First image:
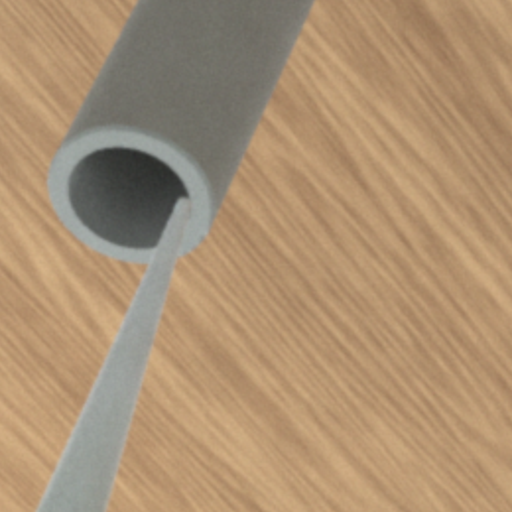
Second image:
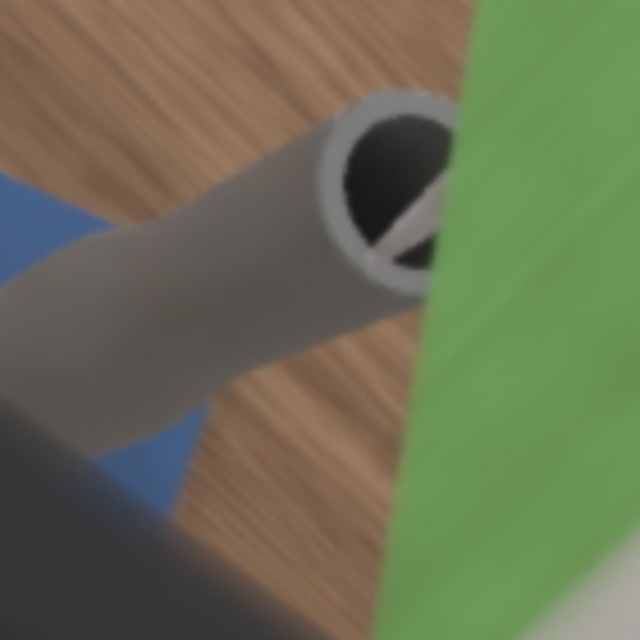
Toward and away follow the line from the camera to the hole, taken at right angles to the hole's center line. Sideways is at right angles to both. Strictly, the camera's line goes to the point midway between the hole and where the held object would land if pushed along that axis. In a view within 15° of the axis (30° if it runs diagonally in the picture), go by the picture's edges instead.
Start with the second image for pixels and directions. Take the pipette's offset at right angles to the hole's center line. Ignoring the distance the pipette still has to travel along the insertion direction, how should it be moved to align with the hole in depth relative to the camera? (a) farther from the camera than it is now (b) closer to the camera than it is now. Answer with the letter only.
a

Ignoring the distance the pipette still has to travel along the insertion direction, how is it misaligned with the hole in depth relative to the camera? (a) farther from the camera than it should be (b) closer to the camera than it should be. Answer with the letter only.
b

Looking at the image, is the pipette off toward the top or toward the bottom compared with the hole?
It's off toward the bottom of the image.

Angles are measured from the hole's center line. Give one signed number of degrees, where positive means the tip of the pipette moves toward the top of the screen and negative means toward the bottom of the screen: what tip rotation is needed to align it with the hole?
7.0

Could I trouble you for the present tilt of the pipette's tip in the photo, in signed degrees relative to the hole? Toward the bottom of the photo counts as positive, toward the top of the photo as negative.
+7.0°
